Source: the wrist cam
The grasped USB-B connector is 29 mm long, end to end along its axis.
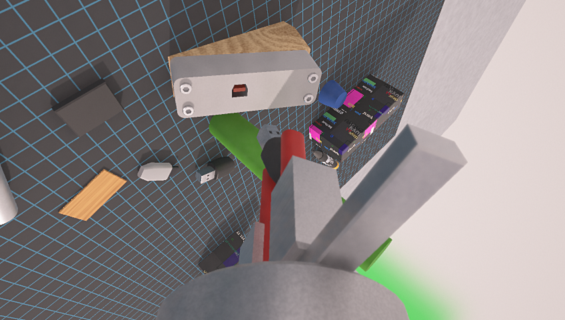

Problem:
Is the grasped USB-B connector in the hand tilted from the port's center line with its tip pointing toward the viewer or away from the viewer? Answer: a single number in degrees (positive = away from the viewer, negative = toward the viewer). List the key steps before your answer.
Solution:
Tip at (267, 131)
10 mm back along its center line: (274, 145)
If it were straight, that would be at (273, 147)
The difference has a component of 0.8 px toward the viewer
At about 1.58 px/mm, that's 0.8 / 1.58 = 0.5 mm
Its back end leans asin(0.5 / 10) = 3° that way, so its tip points away from the viewer
Final answer: 3
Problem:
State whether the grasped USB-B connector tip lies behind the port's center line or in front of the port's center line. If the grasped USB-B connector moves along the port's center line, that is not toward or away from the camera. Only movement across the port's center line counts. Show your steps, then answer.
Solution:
Tip at (267, 131), port at (239, 90)
Gap along the axis ≈ 40.4 mm
Pushed straight in, it lands at (244, 79)
Its miss has a component of 8.6 px toward the viewer
Scale that way ≈ 1.59 px/mm
Offset = 8.6 / 1.59 = 5.4 mm
Final answer: in front
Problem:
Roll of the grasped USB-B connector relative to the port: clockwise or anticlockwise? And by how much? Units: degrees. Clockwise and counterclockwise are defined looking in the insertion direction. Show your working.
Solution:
Across its tip, its midline runs from (258, 130) to (275, 131)
Matched to the port, that would run from (258, 132) to (275, 129)
So it's rolled about 16° clockwise
Final answer: clockwise, 16°
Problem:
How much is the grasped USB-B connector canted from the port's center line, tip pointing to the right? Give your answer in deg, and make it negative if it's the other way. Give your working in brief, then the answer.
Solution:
Tip at (267, 131)
10 mm back along its center line: (274, 145)
If it were straight, that would be at (273, 147)
The difference has a component of 1.2 px to the right
At about 2.39 px/mm, that's 1.2 / 2.39 = 0.5 mm
Its back end leans asin(0.5 / 10) = 3° that way, so its tip points to the left
Final answer: -3
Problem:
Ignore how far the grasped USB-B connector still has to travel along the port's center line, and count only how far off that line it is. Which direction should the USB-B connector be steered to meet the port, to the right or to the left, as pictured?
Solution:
It should be steered to the left.
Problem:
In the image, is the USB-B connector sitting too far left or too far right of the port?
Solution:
Right
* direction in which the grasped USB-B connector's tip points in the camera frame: [-0.35, -0.67, 0.66]
